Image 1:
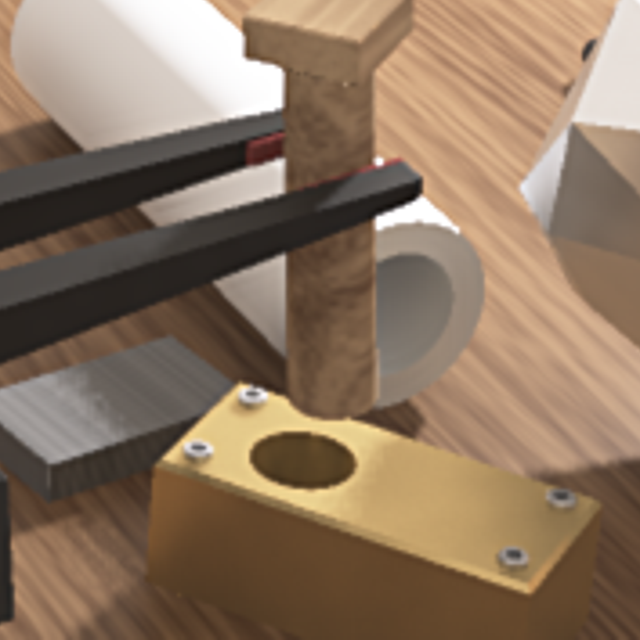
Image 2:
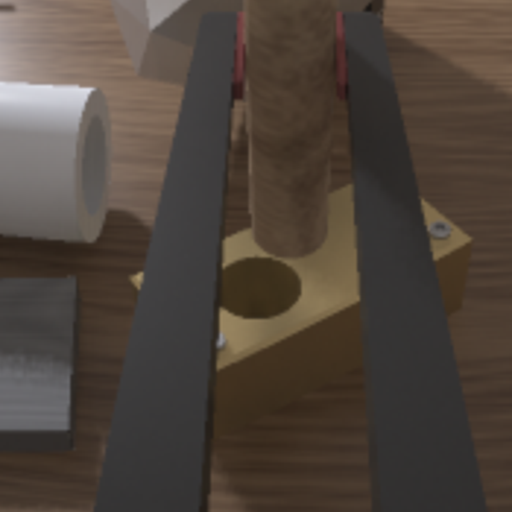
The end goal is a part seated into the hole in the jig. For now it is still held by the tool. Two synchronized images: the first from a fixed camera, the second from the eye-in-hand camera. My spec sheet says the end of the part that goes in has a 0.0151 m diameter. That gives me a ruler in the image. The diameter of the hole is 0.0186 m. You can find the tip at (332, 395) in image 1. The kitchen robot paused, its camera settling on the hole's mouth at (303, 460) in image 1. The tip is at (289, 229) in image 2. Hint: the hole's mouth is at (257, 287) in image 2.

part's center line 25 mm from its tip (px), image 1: (330, 268)
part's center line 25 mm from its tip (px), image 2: (289, 140)
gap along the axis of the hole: 16.7 mm
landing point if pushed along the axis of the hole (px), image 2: (289, 286)
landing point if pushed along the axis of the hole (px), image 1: (324, 479)
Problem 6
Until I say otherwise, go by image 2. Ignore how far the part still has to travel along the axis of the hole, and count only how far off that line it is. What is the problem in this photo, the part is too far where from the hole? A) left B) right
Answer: B
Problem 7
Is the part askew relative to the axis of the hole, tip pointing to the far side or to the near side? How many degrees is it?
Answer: 6° to the far side
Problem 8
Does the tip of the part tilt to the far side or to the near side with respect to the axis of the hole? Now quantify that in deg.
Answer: 6° to the far side
